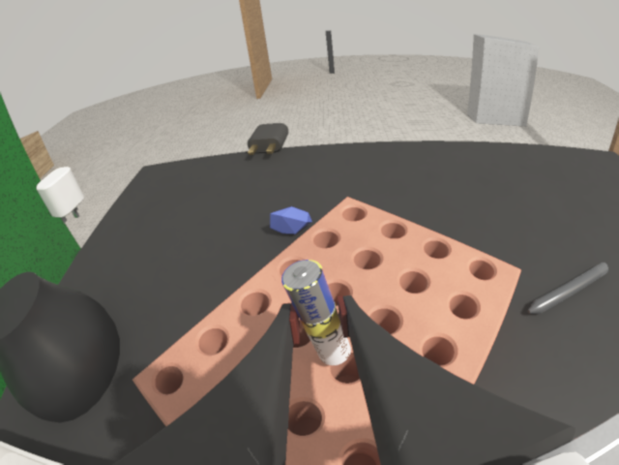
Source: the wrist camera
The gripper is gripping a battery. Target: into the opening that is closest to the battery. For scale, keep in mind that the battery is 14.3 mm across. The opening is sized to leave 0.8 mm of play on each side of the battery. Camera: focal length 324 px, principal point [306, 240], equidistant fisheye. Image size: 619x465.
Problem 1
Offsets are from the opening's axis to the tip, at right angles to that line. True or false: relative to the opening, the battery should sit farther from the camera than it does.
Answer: False

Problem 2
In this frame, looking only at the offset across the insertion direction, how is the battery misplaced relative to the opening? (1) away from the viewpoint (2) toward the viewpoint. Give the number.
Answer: 1

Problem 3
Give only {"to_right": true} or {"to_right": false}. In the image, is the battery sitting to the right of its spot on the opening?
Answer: {"to_right": false}

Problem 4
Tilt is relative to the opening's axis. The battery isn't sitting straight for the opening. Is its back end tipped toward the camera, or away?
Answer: Away

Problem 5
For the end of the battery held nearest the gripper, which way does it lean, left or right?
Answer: left

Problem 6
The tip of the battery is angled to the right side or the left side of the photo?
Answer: It is angled to the right side.
